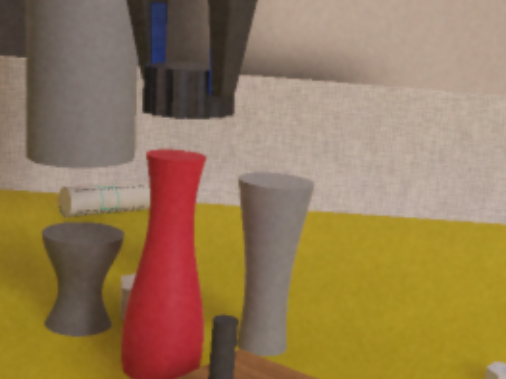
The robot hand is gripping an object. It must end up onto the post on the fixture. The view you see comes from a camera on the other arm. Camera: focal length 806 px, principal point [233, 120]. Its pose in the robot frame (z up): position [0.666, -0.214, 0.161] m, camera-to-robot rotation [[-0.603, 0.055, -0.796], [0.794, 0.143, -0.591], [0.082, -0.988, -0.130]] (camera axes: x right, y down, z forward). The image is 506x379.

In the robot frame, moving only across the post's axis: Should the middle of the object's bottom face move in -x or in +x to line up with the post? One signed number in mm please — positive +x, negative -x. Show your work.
Move right ≈ 18.8 mm, along [-0.61, 0.79, 0.00]
Move away from the camera ≈ -14.3 mm, along [-0.79, -0.61, 0.00]
x: 18.8 × -0.61 + -14.3 × -0.79 = -0.2 mm
So: -0.2

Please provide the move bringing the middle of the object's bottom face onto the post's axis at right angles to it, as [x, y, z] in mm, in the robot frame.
[-0.3, 23.7, 0.0]

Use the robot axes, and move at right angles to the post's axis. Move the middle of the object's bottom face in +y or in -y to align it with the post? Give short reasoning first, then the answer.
Move right ≈ 18.8 mm, along [-0.61, 0.79, 0.00]
Move away from the camera ≈ -14.3 mm, along [-0.79, -0.61, 0.00]
y: 18.8 × 0.79 + -14.3 × -0.61 = 23.6 mm
So: +y

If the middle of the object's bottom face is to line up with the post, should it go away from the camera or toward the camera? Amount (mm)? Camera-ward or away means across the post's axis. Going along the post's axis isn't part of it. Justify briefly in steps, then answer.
Leading end at [188, 112], post at [225, 319]
Gap along the axis ≈ 69.7 mm
Pushed straight on, it lands at [174, 301]
Its miss has a component of 14.7 px away from the camera
Scale that way ≈ 1.02 px/mm
Offset = 14.7 / 1.02 = 14.4 mm
So: 14.4 mm toward

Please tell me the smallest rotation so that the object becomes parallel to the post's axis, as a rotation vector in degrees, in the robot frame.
[-1, -2, 0]

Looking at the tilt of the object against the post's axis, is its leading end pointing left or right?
right
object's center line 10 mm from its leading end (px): [189, 84]
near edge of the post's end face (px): [225, 324]
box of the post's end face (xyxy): [213, 314, 238, 324]
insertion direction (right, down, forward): [-0.08, 0.99, 0.13]
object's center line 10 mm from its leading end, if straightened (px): [190, 84]
